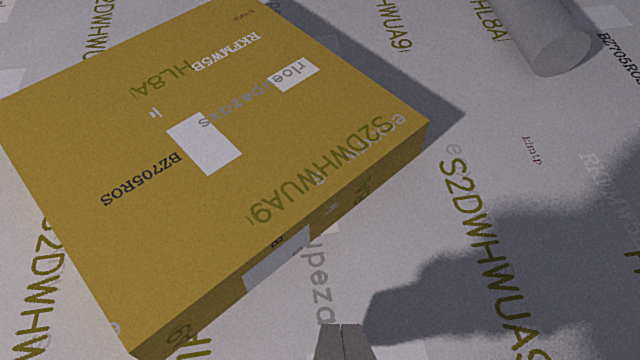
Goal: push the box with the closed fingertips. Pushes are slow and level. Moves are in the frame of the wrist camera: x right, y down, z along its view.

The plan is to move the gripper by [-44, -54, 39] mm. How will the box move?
It slides along with almost no turn.

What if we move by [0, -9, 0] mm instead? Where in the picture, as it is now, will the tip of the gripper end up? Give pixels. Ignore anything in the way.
[339, 316]

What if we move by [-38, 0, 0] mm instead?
[216, 346]
